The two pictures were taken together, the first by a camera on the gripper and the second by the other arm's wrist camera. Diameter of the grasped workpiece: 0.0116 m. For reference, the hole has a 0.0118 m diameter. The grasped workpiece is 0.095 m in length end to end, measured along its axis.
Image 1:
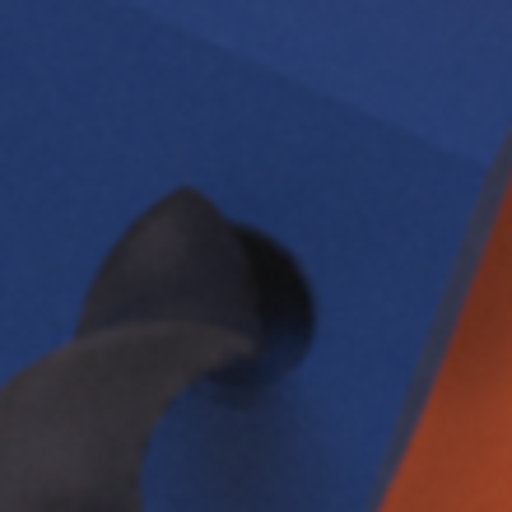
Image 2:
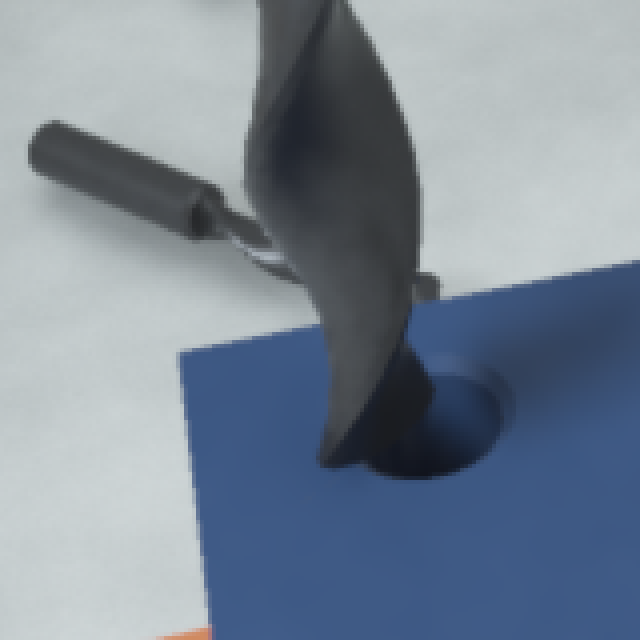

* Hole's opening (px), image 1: (228, 315)
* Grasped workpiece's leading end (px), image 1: (212, 268)
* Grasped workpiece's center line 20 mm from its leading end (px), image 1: (129, 385)
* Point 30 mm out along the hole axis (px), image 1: (102, 504)
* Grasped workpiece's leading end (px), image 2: (377, 422)
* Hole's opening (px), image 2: (425, 414)
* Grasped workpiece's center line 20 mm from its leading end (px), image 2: (338, 212)
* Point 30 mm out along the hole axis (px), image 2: (373, 89)
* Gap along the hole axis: 2 mm
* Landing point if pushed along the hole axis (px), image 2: (380, 439)
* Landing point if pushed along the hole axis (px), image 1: (219, 258)
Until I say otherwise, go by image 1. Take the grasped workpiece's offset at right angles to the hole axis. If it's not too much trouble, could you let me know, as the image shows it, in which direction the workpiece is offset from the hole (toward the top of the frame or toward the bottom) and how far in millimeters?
Toward the top of the frame, 4 mm
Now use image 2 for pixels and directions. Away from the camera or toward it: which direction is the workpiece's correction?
Away from the camera.
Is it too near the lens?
Yes
